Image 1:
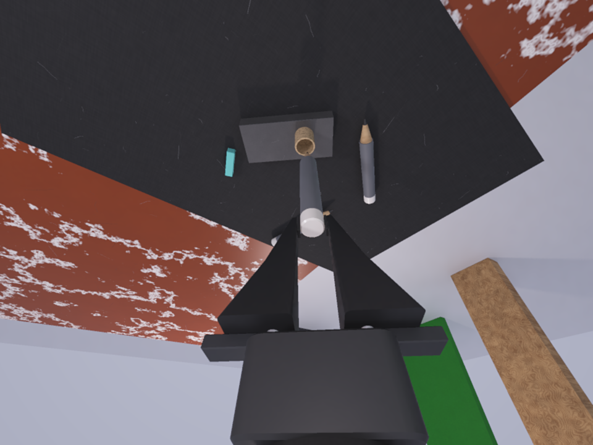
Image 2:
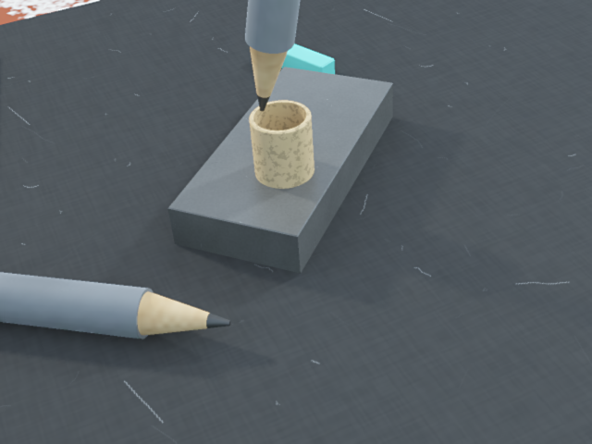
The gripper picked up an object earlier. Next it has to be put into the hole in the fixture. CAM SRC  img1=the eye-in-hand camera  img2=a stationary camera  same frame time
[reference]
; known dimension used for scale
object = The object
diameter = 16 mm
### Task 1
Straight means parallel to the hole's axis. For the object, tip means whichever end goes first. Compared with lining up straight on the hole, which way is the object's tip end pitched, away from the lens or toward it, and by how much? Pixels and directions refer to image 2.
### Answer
Away from the lens, 5°
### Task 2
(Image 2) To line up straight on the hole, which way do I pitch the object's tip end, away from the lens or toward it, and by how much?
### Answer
Toward the lens, 5°
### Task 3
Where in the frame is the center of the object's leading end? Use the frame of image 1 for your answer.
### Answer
x=307, y=152
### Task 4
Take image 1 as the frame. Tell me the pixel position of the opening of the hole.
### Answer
x=305, y=146
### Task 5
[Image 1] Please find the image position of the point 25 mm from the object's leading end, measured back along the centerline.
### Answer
x=307, y=162
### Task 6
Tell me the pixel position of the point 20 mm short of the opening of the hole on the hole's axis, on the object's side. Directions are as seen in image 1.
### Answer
x=305, y=157
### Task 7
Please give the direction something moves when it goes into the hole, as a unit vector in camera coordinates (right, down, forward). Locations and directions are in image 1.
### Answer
[-0.01, -0.73, 0.68]
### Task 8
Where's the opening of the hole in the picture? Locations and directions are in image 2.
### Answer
x=280, y=116
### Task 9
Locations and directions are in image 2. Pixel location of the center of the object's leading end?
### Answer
x=262, y=110
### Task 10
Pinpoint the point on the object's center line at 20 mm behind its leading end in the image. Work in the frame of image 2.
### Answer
x=267, y=60
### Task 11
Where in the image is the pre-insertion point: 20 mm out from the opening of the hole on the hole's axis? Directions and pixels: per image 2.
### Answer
x=275, y=64
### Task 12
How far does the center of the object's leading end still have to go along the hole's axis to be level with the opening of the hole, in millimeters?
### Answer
2.6 mm
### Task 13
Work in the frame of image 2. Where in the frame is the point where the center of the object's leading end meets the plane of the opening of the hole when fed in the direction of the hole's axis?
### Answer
x=262, y=116
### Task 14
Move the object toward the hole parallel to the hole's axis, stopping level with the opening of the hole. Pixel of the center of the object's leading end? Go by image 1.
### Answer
x=307, y=151
